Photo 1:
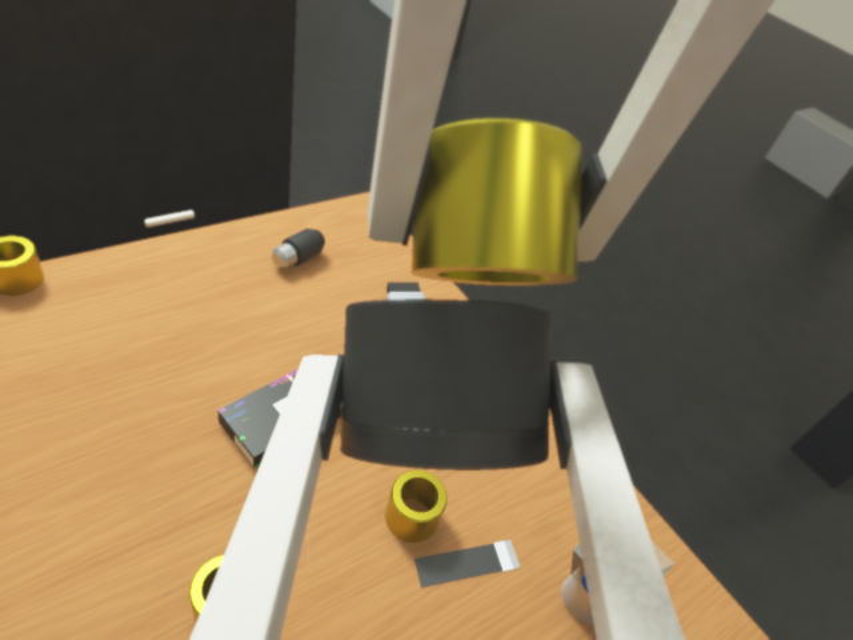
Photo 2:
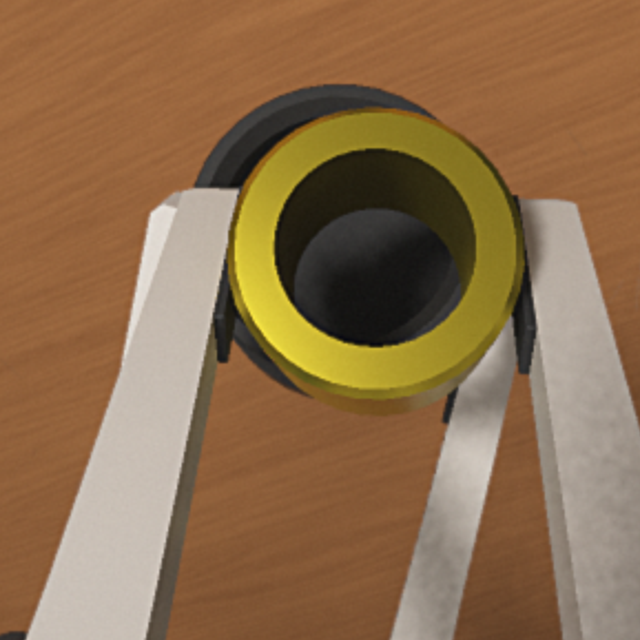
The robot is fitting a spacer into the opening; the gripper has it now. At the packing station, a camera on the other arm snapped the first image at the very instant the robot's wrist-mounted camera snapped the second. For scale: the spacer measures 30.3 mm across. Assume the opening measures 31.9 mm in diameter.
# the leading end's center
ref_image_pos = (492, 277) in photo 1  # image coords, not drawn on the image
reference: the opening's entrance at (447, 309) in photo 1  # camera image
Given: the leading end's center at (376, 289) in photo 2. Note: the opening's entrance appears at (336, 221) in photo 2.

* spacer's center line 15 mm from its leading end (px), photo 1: (496, 196)
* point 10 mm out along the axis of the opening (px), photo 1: (449, 259)
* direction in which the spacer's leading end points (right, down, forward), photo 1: [-0.05, 1.00, -0.03]
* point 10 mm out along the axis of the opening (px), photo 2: (331, 198)
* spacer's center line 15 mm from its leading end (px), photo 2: (375, 264)
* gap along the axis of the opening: 5.4 mm
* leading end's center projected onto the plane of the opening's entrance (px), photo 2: (377, 298)
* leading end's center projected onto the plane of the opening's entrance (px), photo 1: (491, 306)

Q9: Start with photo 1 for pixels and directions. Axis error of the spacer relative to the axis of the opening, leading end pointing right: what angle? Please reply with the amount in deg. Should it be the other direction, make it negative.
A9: -1.2

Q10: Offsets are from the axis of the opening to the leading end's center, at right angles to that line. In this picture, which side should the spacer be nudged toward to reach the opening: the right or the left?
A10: It should be nudged toward the left.

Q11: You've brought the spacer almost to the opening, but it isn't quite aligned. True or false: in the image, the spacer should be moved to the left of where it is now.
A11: True

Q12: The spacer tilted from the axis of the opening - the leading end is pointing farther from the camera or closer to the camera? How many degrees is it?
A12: 1.9 degrees farther

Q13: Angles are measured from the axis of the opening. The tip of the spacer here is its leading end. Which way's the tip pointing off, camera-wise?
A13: Away from the camera.

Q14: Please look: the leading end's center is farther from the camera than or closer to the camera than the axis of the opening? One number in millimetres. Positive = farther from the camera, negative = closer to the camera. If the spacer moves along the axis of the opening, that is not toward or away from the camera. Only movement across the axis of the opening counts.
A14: -8.1

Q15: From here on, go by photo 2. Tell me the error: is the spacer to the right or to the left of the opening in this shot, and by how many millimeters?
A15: To the right, 5.4 millimeters

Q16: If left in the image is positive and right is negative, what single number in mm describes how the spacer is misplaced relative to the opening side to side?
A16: -5.4 mm
